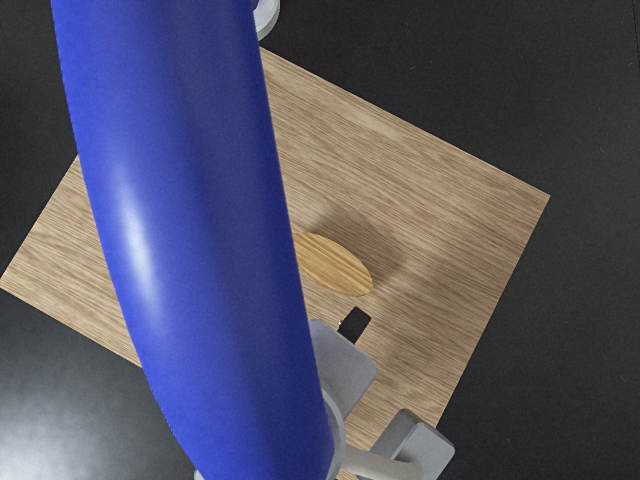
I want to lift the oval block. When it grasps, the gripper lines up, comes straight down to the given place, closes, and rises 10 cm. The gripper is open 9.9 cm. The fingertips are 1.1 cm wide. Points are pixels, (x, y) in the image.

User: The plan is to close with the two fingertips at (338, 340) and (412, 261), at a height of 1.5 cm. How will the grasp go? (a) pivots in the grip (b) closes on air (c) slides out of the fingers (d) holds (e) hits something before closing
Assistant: b
